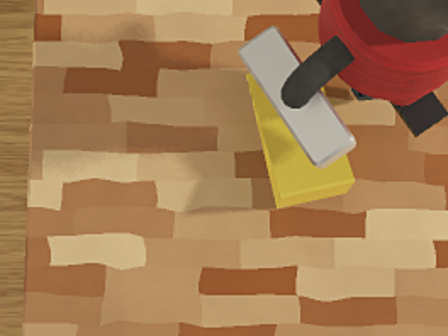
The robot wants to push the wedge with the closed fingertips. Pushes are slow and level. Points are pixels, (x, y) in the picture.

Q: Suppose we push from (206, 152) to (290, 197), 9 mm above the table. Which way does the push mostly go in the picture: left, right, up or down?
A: right

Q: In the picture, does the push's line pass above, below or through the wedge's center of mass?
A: Below it

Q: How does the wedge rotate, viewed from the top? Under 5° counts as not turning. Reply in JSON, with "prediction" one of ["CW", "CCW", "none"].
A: {"prediction": "CCW"}
